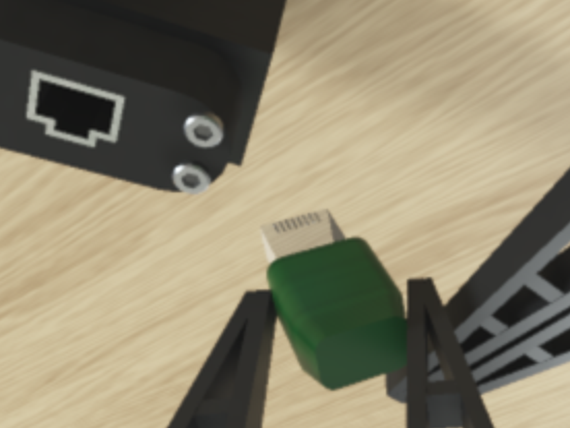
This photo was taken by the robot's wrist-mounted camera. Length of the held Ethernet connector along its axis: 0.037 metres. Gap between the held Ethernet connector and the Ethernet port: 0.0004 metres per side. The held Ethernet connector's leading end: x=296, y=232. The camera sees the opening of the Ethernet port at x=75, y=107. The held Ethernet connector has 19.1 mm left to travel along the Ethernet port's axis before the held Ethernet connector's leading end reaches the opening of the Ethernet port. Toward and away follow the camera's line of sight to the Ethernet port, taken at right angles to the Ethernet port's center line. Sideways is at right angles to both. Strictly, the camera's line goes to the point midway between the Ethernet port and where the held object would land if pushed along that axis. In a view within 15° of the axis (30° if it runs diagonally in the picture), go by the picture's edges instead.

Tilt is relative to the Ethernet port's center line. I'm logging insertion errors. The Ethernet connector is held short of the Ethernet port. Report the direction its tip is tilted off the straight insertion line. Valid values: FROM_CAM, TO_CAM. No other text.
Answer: FROM_CAM
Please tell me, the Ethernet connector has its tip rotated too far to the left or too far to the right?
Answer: Too far to the left.
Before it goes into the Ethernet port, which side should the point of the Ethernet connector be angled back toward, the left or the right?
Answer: It should be angled back toward the right.
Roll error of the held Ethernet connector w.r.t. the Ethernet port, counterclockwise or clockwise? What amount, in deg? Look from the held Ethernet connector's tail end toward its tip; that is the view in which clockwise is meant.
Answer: Counterclockwise, 24°
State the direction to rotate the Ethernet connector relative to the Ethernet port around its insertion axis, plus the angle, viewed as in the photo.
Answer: clockwise, 24°
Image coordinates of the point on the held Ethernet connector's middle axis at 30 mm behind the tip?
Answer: x=349, y=327
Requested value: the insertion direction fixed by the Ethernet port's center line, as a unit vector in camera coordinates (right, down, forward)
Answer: [-0.10, -0.63, 0.77]
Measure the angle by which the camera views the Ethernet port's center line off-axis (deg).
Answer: 34°
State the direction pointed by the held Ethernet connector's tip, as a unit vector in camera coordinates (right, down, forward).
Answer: [-0.44, -0.49, 0.75]
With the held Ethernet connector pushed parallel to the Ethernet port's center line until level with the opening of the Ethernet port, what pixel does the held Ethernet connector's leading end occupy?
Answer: x=305, y=171
